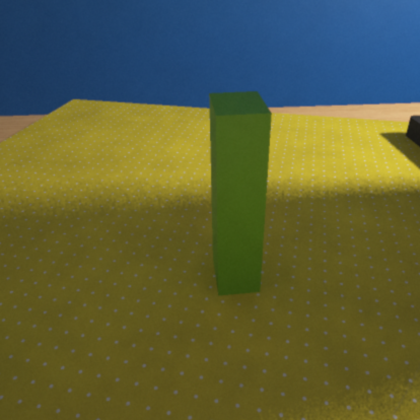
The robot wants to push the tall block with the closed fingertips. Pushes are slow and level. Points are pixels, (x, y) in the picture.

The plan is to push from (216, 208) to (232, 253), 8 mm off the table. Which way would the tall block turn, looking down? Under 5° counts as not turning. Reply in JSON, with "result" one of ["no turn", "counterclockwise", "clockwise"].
{"result": "no turn"}
